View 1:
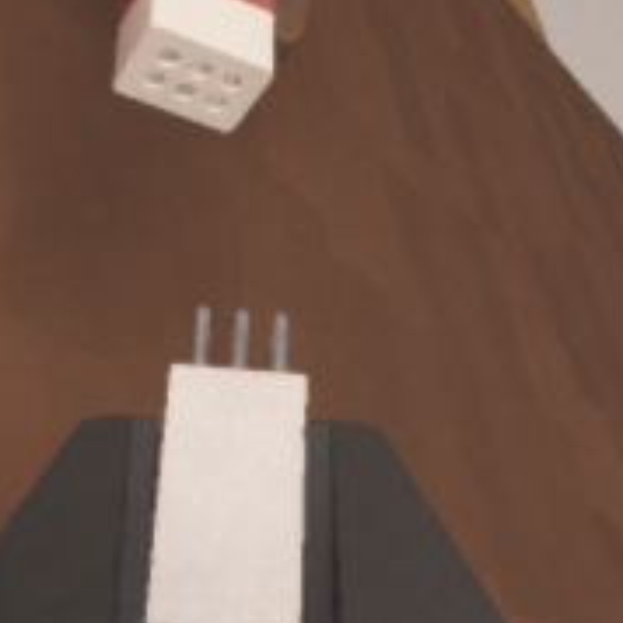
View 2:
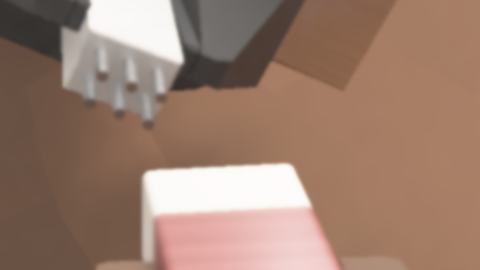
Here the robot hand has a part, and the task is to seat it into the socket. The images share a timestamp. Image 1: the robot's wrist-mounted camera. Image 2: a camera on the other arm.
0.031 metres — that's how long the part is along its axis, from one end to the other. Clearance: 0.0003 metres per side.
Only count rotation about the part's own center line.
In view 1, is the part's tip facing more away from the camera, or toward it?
away
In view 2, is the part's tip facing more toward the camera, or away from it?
toward
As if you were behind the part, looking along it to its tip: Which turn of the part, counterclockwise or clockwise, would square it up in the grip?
counterclockwise
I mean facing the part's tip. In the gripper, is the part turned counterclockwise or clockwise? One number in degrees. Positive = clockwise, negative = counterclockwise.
-3
